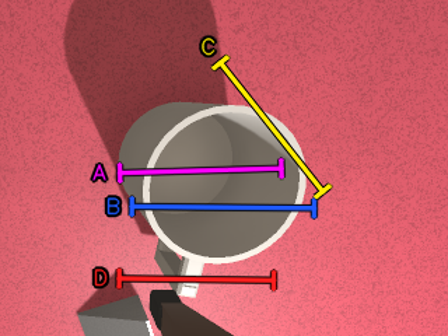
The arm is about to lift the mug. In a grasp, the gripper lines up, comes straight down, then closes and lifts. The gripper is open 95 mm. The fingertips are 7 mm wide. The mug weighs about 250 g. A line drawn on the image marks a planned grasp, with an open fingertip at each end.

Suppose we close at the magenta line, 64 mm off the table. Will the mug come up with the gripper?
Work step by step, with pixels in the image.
Open fingertips: (119, 172) and (281, 168)
Way in: clear.
The fingers overlap it by 30 mm from their tips.
Width at the pads: 84 mm
Once gripped, the pads press on it about 10° from head-on.
Weight: about 250 g
Center of mass: (190, 179), 10 mm horizontally from the middle of where it's gripped
The pads can hold that.
Answer: Yes
